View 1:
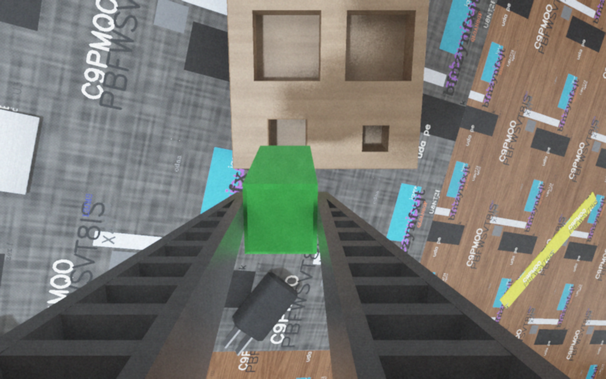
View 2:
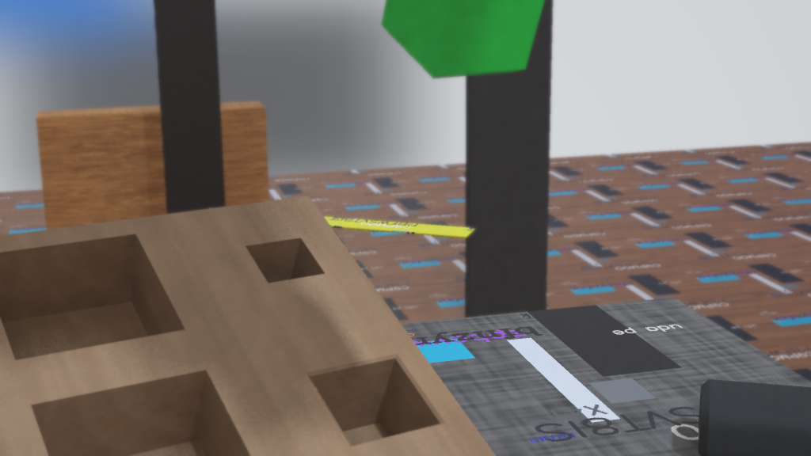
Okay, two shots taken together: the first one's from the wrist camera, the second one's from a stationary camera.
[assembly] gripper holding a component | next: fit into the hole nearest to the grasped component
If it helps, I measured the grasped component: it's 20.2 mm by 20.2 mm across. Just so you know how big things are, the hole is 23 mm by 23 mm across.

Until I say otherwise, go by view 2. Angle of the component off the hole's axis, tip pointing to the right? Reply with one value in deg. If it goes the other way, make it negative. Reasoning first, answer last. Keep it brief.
Tip at [451, 52]
10 mm back along its center line: [462, 3]
If it were straight, that would be at [462, 3]
The difference has a component of 0.1 px to the left
At about 5.47 px/mm, that's 0.1 / 5.47 = 0.0 mm
Its rear end leans asin(0.0 / 10) = 0° that way
Answer: 0
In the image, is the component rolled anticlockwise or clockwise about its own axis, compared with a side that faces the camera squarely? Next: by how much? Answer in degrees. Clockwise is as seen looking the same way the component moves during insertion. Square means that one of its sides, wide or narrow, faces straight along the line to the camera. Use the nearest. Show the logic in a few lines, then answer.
Across its tip, its midline runs from [410, 55] to [490, 49]
Square to the camera, that would run from [405, 41] to [497, 63]
So it's rolled about 36° anticlockwise
Answer: Anticlockwise, 36°
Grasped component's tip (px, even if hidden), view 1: [285, 169]
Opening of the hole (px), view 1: [287, 138]
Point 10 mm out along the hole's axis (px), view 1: [287, 141]
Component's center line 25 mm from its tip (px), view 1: [283, 184]
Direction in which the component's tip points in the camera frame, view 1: [0.00, -0.25, 0.97]
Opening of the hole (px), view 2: [374, 397]
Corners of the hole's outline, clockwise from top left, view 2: [309, 374], [395, 356], [441, 421], [351, 443]
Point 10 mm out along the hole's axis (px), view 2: [382, 365]
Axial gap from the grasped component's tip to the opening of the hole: 89.1 mm
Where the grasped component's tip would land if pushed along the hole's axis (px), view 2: [370, 395]
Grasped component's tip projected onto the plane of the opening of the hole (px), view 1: [288, 137]
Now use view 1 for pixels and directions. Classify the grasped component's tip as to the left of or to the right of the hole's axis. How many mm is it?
Right, 0.8 mm
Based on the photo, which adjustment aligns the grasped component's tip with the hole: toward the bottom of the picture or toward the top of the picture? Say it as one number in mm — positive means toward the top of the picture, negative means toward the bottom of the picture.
-0.8
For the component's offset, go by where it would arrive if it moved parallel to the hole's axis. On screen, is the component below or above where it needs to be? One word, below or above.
above
